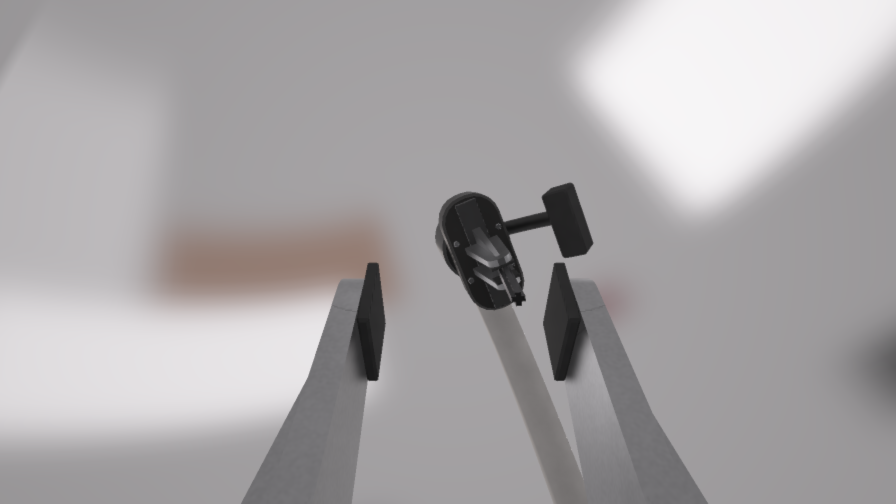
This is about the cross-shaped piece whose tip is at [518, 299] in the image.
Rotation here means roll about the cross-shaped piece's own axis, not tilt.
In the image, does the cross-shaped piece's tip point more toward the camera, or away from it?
toward

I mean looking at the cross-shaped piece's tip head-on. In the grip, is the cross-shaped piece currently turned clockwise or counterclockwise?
clockwise

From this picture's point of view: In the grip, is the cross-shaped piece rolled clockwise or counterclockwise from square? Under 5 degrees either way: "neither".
clockwise

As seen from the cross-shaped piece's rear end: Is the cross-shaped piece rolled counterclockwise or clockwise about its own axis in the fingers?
counterclockwise
